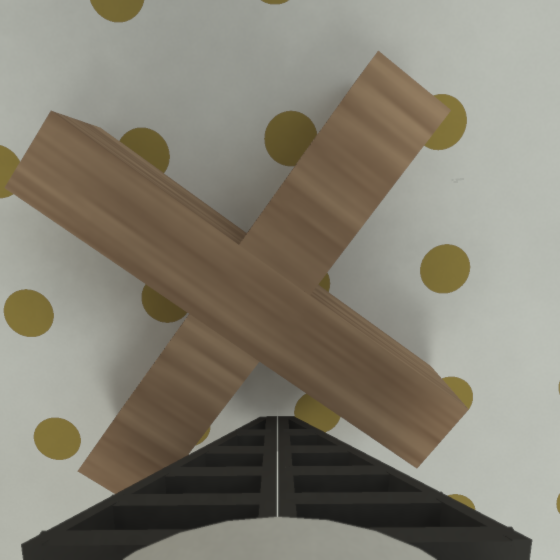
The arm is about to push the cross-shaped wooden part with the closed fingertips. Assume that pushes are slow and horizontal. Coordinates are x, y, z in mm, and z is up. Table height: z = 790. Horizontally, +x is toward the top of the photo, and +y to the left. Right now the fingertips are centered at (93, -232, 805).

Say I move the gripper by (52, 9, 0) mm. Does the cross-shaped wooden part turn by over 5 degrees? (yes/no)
no

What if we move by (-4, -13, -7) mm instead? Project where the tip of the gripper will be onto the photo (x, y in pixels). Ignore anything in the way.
(324, 448)

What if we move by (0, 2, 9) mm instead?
(268, 471)
